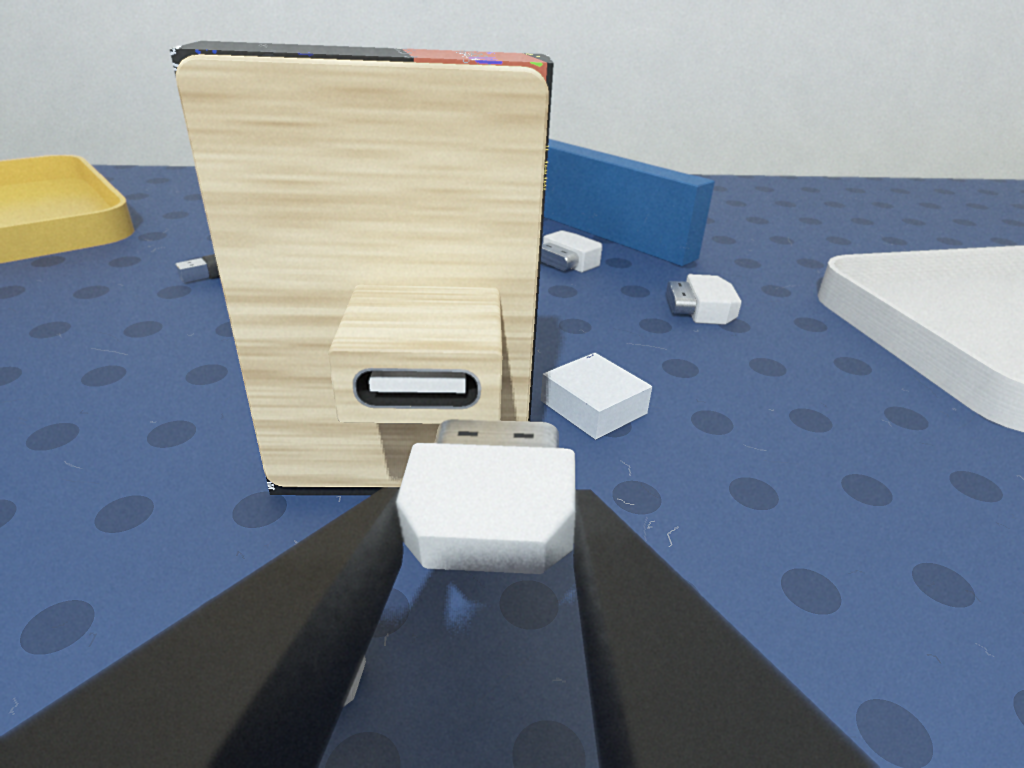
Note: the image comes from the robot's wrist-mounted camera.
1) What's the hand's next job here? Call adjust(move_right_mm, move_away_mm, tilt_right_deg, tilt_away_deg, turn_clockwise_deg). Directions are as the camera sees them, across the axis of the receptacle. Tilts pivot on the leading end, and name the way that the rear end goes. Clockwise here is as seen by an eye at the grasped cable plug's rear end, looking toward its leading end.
adjust(-16.7, -4.6, 6, -4, 3)
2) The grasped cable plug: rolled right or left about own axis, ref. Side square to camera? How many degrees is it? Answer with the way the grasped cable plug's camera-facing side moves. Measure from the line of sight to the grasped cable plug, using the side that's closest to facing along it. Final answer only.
Left, 7°
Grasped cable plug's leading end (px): [498, 435]
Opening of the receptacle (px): [417, 389]
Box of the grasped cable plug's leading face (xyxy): [438, 418, 558, 451]
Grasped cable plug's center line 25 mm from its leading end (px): [484, 534]
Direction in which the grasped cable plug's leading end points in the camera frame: [0.07, -0.59, 0.81]
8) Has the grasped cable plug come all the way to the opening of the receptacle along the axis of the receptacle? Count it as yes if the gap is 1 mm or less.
No
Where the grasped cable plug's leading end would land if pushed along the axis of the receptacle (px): [497, 412]
